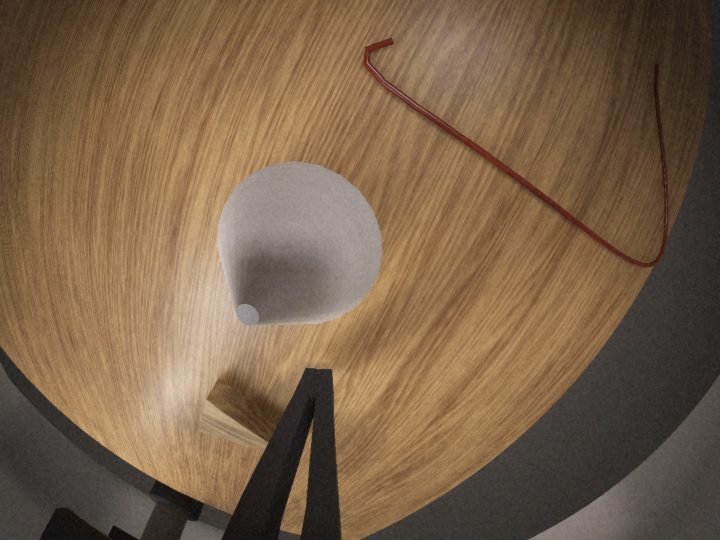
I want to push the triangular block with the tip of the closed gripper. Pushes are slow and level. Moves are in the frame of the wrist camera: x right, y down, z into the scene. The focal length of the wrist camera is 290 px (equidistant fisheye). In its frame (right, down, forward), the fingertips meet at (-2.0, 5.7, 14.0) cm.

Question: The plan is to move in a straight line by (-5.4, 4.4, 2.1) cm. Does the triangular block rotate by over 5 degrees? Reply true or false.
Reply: true
